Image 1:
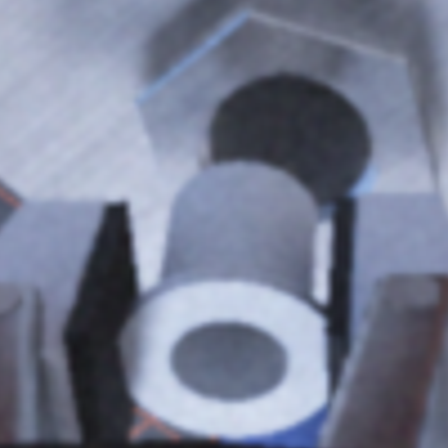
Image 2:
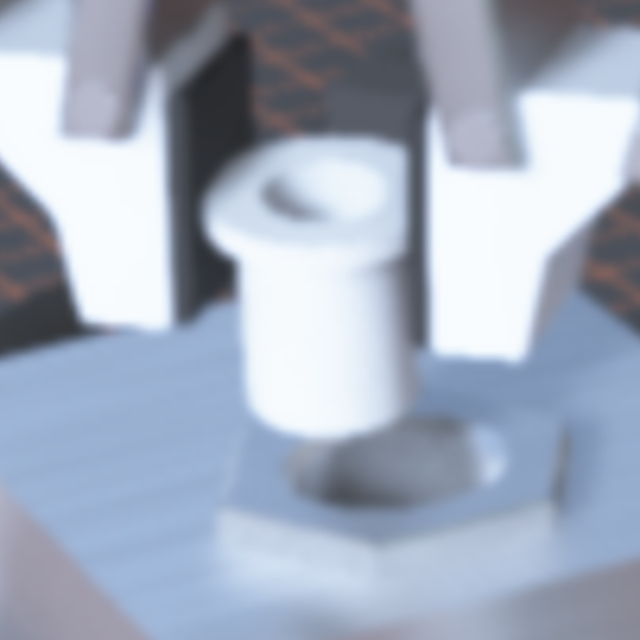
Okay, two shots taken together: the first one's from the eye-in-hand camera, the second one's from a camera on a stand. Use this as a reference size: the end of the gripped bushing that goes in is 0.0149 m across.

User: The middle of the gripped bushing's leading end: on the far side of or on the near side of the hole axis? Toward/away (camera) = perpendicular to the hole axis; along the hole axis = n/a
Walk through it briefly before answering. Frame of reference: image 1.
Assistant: Image 1: leading end at [244, 219], hole at [288, 151]
Image 2: leading end at [334, 390], hole at [394, 461]
Let g be the gap along the axis, d the offset away from image 1's camera, and s the offset to the right in image 1
s ≈ -3.0 mm
In image 1 it looks 7.6 mm out along the axis: 0.58 g + 0.82 d + 0.01 s = 7.6
In image 2 it looks 6.6 mm out along the axis: 0.91 g - 0.36 d - 0.23 s = 6.6
Solving: g = 8.0 mm, d = 3.7 mm
=> far side
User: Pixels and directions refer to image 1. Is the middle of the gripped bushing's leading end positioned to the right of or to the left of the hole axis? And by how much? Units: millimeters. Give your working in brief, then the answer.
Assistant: Leading end at [244, 219], hole at [288, 151]
Gap along the axis ≈ 8.0 mm
Pushed straight in, it lands at [254, 173]
Its miss has a component of 28.9 px left
Scale that way ≈ 9.51 px/mm
Offset = 28.9 / 9.51 = 3.0 mm
=> left, 3.0 mm
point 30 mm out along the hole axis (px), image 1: [250, 347]
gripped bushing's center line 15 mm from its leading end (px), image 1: [232, 327]
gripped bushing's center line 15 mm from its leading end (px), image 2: [325, 237]
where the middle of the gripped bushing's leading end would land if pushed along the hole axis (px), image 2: [342, 473]
